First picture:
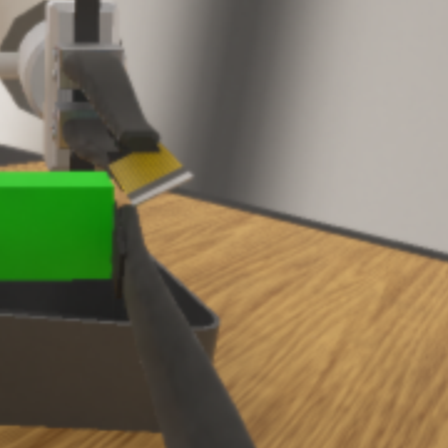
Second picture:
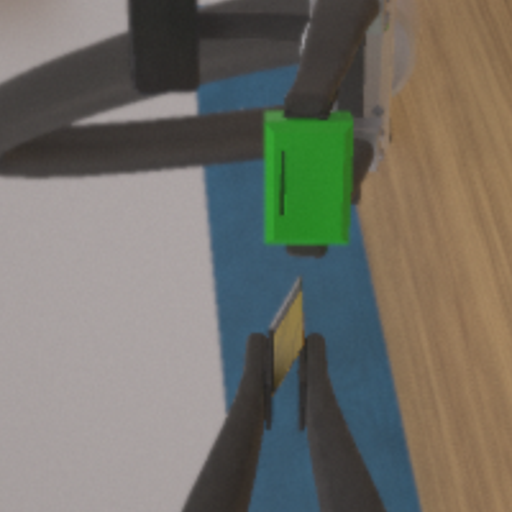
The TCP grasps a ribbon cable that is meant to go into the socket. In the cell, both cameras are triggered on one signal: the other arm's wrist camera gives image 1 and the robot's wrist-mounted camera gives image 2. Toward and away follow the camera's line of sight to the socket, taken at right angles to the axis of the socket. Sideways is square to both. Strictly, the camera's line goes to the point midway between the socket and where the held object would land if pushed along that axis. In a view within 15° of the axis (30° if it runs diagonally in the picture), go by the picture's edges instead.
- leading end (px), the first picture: (163, 191)
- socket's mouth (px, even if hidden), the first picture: (34, 188)
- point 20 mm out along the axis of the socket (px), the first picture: (29, 168)
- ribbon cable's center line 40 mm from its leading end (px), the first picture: (133, 153)
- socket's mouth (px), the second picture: (282, 183)
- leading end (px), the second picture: (286, 301)
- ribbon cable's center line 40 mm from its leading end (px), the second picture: (285, 374)
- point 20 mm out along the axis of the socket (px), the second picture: (283, 207)
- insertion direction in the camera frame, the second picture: [0.00, -0.34, 0.94]
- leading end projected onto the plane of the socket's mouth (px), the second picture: (286, 300)
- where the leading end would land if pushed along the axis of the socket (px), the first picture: (163, 191)
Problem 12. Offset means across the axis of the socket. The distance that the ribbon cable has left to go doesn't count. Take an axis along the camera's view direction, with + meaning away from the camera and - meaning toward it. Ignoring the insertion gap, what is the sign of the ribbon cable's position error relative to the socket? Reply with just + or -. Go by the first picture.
+
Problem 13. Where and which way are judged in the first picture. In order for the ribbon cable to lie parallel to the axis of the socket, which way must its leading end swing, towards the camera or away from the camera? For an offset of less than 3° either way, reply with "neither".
neither
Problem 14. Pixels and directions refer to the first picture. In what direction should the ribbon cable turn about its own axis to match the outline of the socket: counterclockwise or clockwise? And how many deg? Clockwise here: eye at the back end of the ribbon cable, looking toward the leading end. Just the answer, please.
counterclockwise, 28°
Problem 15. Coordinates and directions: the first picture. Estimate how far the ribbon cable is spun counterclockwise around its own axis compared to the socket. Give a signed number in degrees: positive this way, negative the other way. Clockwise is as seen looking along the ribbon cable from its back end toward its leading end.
-28
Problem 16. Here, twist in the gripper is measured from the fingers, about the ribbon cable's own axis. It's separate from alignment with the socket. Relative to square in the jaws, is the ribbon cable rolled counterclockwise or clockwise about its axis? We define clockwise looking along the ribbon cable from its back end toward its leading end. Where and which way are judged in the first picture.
clockwise
